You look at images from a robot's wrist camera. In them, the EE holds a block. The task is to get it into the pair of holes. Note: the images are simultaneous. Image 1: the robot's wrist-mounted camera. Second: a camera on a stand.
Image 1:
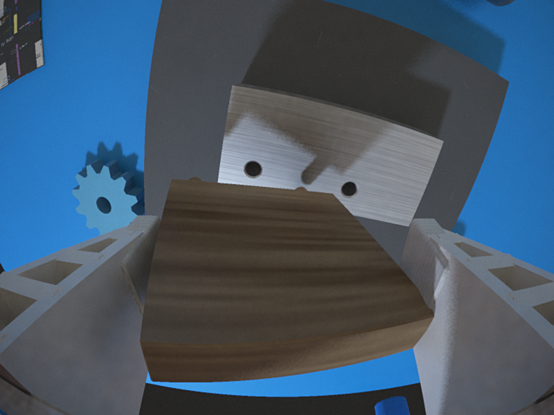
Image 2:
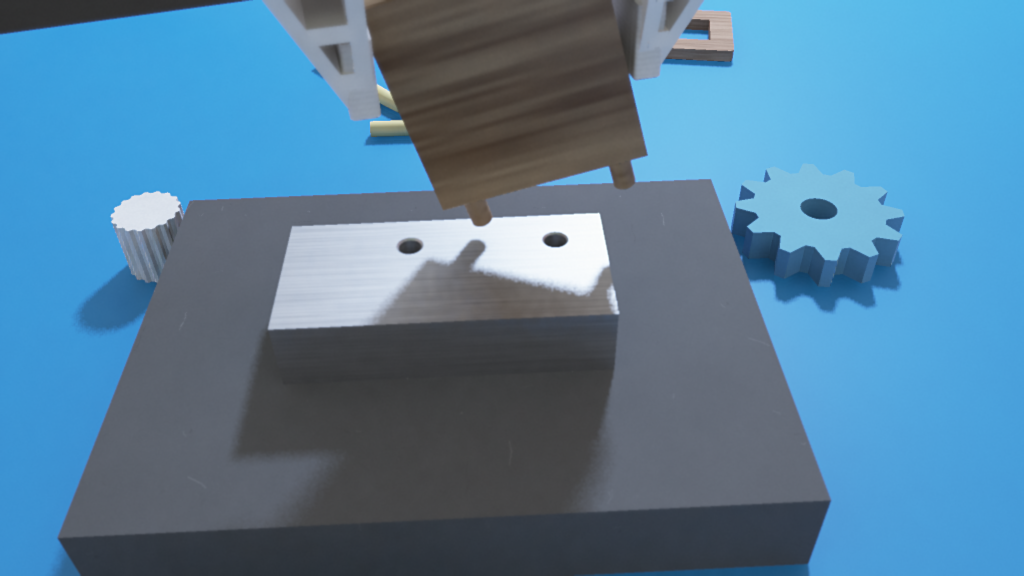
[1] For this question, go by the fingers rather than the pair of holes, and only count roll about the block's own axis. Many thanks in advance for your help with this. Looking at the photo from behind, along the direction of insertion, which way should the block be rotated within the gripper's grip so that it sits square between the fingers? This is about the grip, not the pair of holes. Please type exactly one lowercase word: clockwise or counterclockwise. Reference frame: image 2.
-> counterclockwise
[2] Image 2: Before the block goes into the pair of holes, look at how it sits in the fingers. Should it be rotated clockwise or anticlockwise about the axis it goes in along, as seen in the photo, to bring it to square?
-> It should be rotated anticlockwise.
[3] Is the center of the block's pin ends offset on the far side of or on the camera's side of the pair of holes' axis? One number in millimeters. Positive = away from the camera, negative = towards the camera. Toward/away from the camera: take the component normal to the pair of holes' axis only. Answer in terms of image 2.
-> 4.4
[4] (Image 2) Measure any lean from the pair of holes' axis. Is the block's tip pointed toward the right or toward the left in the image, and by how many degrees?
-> Toward the right, 15.5°
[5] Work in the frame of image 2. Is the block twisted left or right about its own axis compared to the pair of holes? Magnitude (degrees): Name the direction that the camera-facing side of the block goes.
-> left, 0.3 degrees
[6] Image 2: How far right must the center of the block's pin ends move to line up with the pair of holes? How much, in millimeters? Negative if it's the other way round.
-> -17.9
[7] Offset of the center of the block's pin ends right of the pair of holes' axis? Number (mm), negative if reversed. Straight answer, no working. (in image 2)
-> 17.9
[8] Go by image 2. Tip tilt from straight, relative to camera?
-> 2.6° away from the camera.
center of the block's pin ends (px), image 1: [249, 188]
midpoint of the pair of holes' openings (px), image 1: [302, 179]
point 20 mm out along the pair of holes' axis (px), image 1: [305, 204]
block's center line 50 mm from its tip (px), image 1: [289, 296]
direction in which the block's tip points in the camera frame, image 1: [-0.26, -0.47, 0.84]
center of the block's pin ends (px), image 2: [553, 202]
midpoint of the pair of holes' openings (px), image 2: [482, 242]
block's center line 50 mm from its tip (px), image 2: [492, 25]
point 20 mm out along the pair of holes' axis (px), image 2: [479, 176]
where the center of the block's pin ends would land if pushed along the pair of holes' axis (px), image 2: [552, 230]
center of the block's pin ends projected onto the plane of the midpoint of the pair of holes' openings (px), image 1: [252, 179]
